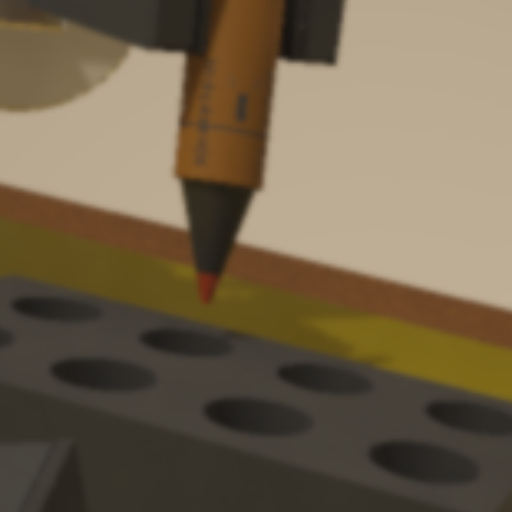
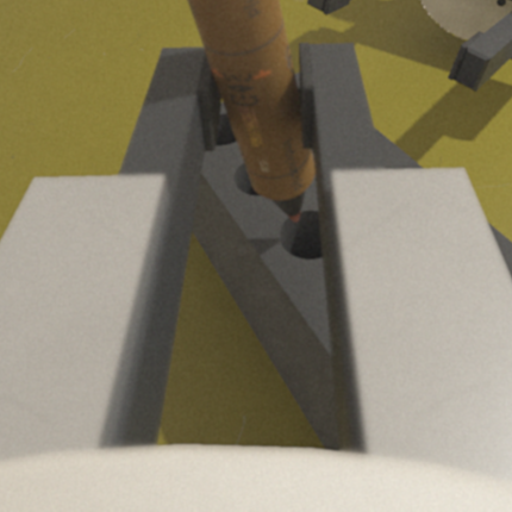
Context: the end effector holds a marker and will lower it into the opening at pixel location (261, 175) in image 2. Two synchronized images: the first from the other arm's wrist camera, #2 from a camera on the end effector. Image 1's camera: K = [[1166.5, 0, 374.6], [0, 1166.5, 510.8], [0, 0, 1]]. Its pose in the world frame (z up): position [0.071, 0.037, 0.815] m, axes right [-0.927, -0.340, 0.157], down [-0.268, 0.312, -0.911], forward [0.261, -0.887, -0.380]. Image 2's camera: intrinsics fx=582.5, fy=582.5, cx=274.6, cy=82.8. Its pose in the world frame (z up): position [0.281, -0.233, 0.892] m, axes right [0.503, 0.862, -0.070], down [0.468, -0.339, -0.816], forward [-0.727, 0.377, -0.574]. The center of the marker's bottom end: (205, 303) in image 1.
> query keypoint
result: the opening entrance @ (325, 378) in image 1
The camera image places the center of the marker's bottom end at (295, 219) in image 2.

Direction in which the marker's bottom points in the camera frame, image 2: [0.18, 0.70, 0.69]
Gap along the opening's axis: 7.9 mm
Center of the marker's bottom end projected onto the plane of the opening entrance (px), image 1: (201, 340)
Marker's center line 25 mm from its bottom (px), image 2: (281, 169)

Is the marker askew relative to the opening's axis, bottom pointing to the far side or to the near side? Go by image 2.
Far side
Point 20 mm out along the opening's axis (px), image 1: (340, 278)
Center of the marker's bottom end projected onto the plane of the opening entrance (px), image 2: (296, 236)
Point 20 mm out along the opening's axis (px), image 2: (256, 131)

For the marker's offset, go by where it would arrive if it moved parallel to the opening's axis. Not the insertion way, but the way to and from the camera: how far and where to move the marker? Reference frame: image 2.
28.2 mm farther from the camera

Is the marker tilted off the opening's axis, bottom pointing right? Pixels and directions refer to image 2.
Yes

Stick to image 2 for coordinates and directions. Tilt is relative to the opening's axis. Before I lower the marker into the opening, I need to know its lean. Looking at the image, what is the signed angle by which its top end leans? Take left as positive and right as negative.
7°
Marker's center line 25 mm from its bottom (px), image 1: (219, 177)
